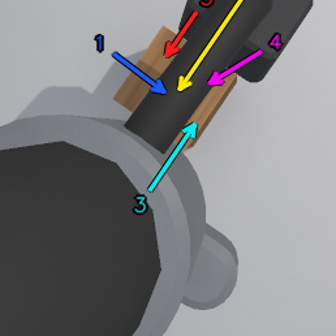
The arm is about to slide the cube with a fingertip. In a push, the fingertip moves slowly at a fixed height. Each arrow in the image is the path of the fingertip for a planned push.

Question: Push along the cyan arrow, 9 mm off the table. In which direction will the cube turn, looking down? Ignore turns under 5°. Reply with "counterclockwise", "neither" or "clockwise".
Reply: counterclockwise
